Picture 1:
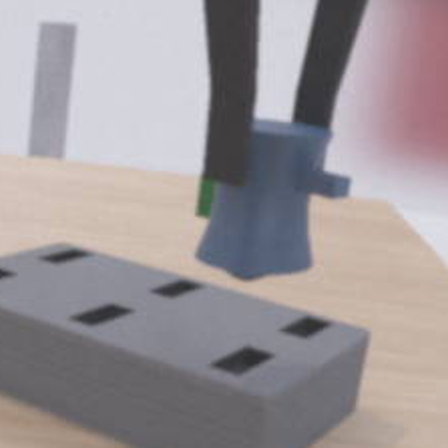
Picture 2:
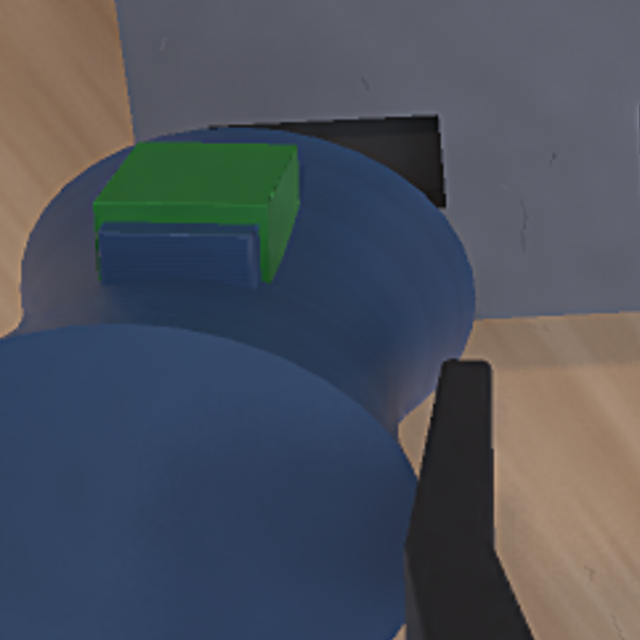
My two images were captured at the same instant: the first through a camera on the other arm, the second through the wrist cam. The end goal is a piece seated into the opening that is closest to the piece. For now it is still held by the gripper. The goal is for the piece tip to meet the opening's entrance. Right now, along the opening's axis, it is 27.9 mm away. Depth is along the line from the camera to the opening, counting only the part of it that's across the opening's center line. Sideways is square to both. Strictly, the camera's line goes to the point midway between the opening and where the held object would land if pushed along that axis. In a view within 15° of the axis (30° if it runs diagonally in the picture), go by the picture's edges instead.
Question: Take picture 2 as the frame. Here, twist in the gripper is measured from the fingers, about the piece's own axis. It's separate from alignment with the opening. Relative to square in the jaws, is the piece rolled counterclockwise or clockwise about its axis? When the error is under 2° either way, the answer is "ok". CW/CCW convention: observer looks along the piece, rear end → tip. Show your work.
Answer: Across its tip, its midline runs from [198, 266] to [323, 269]
Square in the fingers, that would run from [198, 266] to [323, 269]
So it's rolled about 0°
Answer: ok
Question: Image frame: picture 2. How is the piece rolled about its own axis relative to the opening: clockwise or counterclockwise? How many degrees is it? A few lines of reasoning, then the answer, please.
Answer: Across its tip, its midline runs from [198, 266] to [323, 269]
Matched to the opening, that would run from [198, 271] to [323, 264]
So it's rolled about 4° clockwise
Answer: clockwise, 4°
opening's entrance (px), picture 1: [243, 360]
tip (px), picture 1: [251, 277]
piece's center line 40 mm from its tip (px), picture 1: [270, 149]
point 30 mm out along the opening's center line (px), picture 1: [256, 270]
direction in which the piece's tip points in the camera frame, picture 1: [-0.12, 0.93, 0.36]
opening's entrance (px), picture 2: [328, 167]
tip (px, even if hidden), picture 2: [261, 268]
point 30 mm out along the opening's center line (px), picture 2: [279, 278]
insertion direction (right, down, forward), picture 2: [0.00, -0.29, 0.96]
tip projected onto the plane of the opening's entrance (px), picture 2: [308, 166]
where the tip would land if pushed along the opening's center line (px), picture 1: [239, 361]
